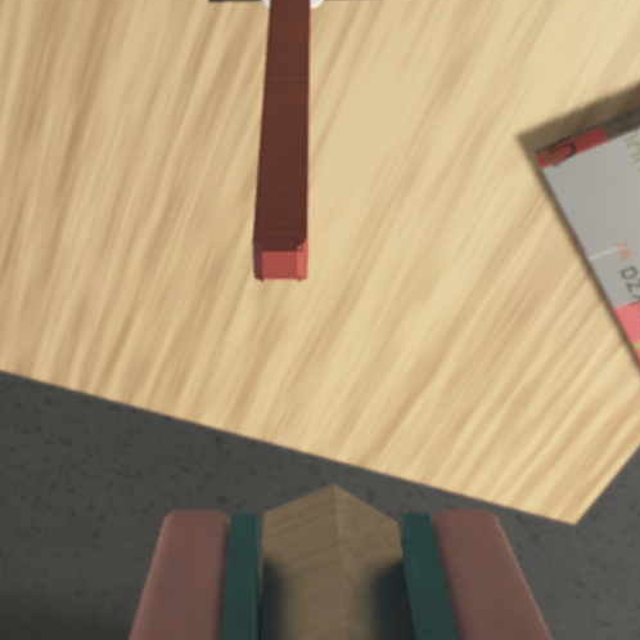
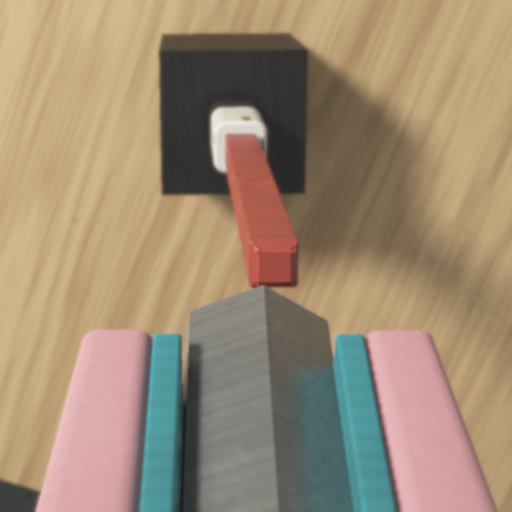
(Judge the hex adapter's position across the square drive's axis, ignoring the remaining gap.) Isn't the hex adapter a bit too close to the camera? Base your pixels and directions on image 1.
No
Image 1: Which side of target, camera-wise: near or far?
Far.
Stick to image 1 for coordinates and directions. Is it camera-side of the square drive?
No.
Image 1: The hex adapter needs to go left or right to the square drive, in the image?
Left
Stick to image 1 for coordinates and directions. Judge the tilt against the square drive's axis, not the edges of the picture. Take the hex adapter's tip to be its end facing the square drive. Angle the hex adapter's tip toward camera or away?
toward
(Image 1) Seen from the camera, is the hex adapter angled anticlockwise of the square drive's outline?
Yes
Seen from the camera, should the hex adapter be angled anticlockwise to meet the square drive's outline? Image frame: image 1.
No
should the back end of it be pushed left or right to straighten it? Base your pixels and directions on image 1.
left
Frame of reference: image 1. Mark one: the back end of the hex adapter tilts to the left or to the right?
right
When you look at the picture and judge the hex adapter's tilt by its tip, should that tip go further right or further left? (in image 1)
The tip should go further right.
